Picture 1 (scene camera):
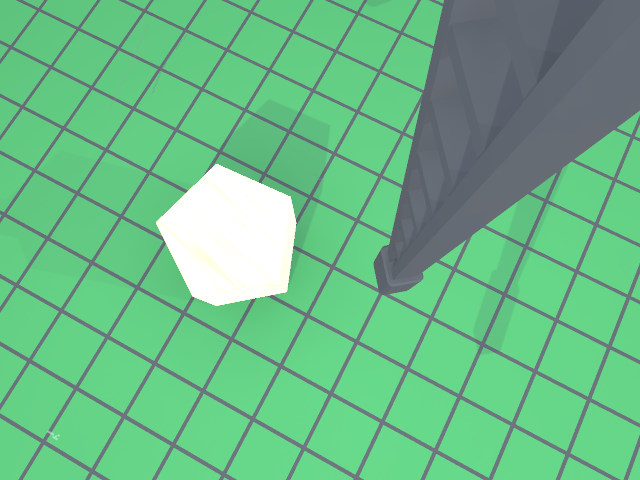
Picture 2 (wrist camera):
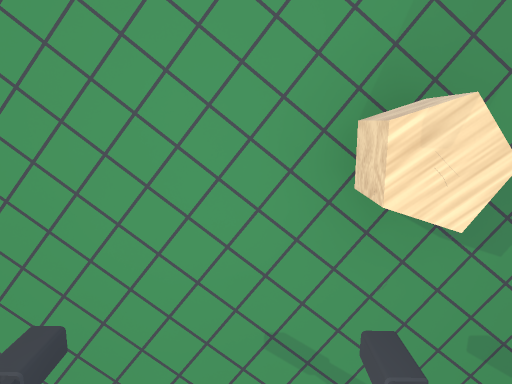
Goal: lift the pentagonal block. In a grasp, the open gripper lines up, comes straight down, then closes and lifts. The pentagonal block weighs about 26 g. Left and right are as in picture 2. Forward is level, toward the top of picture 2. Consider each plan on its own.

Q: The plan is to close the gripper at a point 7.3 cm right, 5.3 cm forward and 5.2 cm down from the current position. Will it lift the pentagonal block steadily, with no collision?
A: Yes

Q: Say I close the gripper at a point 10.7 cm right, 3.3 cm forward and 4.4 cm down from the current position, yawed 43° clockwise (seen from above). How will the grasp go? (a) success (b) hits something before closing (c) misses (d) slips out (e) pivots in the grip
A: b

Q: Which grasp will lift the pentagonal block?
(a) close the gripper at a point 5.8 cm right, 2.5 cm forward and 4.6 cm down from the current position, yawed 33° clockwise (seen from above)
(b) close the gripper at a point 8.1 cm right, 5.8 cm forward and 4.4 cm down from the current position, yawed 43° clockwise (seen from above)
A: (b)
